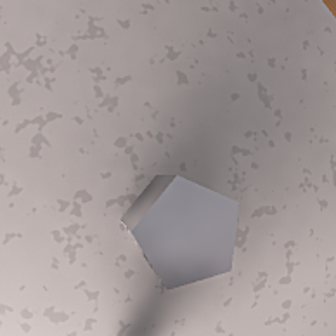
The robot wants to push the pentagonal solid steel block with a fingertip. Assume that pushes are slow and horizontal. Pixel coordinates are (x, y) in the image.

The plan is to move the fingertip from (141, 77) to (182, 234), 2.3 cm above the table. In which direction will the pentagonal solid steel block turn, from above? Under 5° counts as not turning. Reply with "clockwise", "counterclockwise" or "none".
none
